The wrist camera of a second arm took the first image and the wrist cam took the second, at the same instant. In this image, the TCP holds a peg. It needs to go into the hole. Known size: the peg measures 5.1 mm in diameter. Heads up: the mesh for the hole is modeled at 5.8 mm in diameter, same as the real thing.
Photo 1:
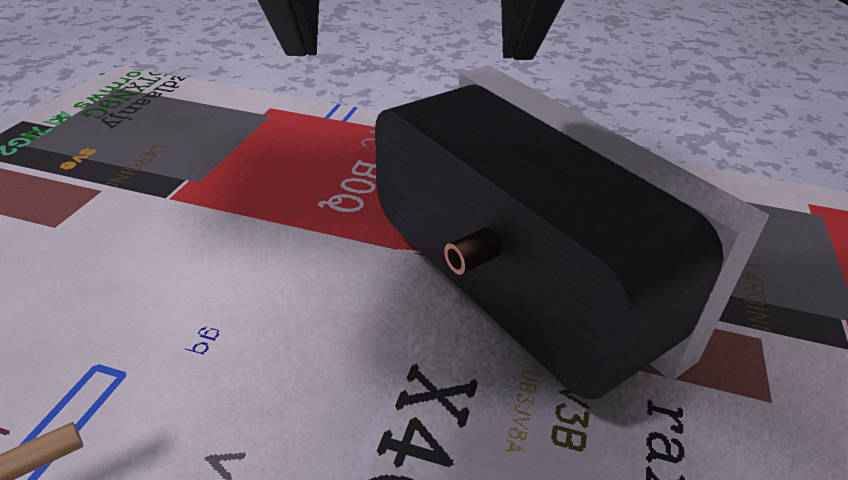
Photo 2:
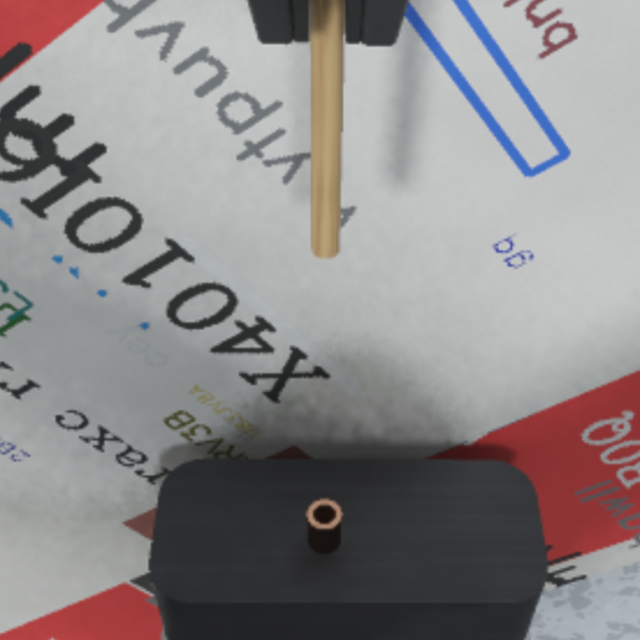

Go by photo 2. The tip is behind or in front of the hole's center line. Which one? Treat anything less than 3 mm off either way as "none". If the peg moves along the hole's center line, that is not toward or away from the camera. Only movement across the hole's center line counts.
none
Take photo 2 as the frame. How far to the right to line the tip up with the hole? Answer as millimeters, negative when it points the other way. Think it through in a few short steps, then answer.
Tip at (325, 249), hole at (324, 514)
Gap along the axis ≈ 87.2 mm
Pushed straight in, it lands at (323, 514)
Its miss has a component of 1.4 px to the left
Scale that way ≈ 4.1 px/mm
Offset = 1.4 / 4.1 = 0.3 mm
So: 0.3
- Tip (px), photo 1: (78, 434)
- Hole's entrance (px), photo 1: (454, 259)
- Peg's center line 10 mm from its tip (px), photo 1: (16, 462)
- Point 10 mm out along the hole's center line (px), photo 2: (324, 491)
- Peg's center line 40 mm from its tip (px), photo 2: (327, 47)
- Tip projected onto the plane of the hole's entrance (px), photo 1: (455, 259)
